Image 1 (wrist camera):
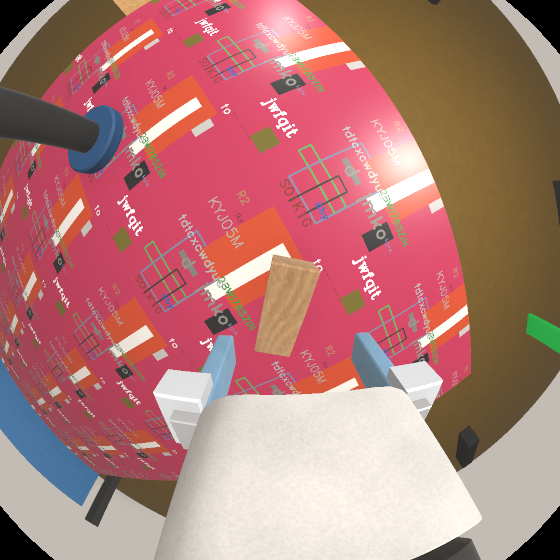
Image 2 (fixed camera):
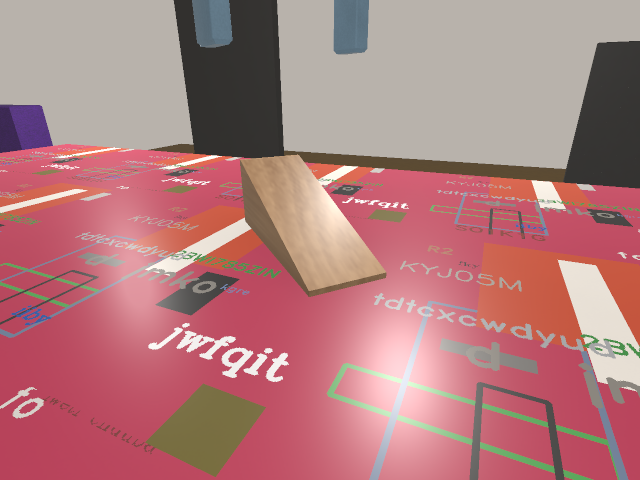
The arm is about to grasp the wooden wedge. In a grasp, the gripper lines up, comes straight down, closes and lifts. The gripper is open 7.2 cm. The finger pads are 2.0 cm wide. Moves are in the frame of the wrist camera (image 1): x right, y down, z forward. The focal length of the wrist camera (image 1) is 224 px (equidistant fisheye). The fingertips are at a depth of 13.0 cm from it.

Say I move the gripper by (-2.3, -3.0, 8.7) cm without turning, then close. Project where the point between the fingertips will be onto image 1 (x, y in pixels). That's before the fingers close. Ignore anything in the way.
(265, 291)

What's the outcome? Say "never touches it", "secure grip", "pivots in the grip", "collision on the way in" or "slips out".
collision on the way in

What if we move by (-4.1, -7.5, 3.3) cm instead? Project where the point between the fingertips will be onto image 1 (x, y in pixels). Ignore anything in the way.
(237, 234)

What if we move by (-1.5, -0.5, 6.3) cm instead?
(273, 321)

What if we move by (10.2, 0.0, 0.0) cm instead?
(434, 337)

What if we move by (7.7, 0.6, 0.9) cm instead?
(401, 346)

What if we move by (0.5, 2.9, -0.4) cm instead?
(301, 393)

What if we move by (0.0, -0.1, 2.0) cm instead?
(292, 338)

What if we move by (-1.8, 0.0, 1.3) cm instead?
(266, 342)

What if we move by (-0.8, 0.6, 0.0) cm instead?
(281, 357)
